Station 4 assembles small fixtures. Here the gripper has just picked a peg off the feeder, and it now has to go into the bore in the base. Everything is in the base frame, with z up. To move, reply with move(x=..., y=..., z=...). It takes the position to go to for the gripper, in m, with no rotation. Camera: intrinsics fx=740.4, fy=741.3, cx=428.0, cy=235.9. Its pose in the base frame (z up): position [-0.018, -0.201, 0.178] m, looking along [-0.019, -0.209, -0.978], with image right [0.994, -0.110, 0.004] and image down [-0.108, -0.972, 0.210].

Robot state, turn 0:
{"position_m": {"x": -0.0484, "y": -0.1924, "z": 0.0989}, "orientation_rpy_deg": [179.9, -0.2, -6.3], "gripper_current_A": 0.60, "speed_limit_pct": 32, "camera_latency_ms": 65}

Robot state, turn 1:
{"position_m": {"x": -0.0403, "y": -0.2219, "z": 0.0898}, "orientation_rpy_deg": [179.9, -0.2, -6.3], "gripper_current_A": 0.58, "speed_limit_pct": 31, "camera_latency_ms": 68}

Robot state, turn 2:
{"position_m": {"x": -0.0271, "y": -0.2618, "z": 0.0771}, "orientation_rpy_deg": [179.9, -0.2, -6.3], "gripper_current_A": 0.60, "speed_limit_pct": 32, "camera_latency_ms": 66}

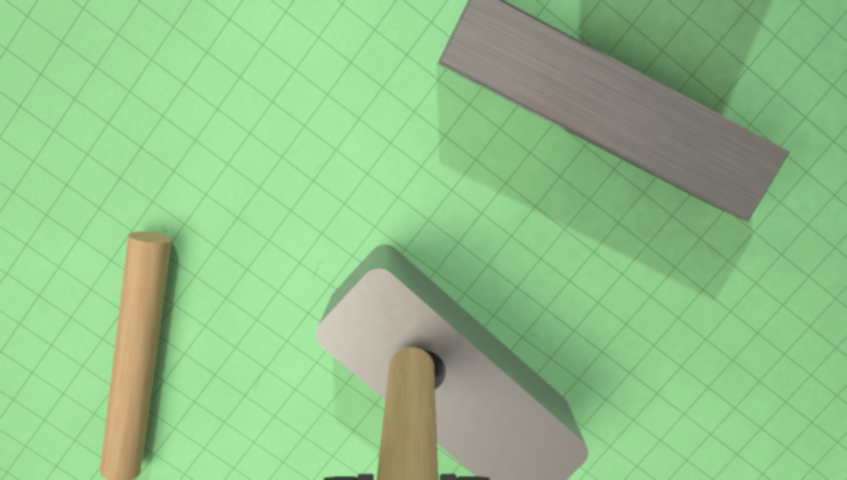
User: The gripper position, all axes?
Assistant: {"x": -0.0271, "y": -0.2618, "z": 0.0771}
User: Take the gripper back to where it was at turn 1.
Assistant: move(x=-0.0403, y=-0.2219, z=0.0898)
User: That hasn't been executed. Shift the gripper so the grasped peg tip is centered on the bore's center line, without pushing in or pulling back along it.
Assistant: move(x=-0.0249, y=-0.2640, z=0.0771)
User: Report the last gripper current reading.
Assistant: 0.60 A
